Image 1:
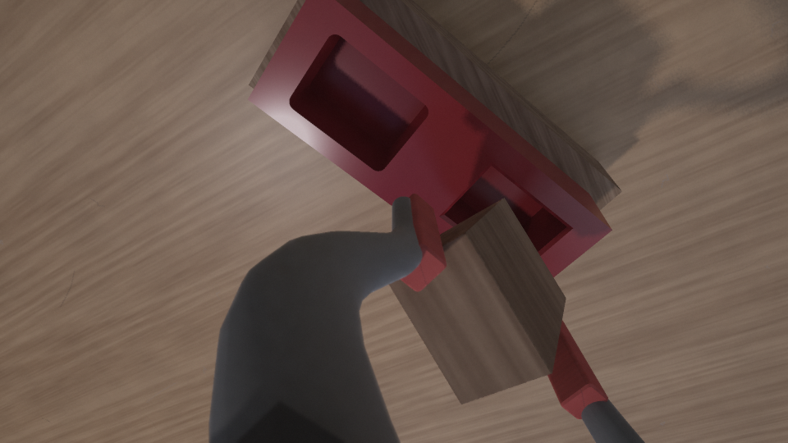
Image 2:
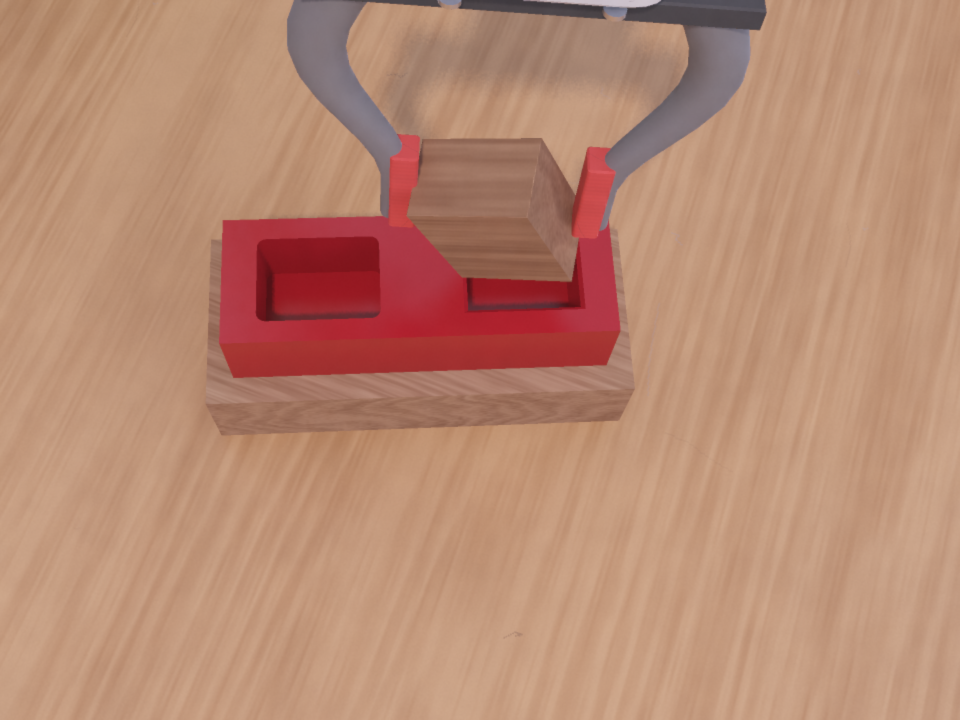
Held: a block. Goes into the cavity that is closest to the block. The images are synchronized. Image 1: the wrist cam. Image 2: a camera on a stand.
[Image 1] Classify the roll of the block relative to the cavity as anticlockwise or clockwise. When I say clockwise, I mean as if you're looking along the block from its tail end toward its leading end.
clockwise
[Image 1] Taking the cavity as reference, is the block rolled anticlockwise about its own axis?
no
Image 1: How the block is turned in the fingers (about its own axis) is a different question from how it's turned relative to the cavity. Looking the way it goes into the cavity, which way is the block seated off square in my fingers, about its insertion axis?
Clockwise
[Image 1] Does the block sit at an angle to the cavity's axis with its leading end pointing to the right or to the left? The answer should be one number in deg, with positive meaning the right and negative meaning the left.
13
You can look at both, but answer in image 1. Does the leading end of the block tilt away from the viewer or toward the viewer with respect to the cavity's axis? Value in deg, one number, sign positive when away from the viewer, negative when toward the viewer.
18
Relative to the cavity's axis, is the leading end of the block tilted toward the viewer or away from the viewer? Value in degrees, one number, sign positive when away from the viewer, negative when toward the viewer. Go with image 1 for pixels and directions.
18
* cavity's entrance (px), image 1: (505, 222)
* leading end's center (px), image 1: (501, 264)
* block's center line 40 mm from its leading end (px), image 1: (465, 320)
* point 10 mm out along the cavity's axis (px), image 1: (508, 237)
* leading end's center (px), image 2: (522, 243)
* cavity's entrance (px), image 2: (522, 272)
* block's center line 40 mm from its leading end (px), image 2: (475, 179)
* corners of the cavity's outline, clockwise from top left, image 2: (464, 239), (574, 236), (581, 305), (468, 308)
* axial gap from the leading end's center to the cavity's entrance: 24.8 mm
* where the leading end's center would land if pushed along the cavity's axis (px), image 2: (515, 280)
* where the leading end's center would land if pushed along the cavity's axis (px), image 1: (494, 224)
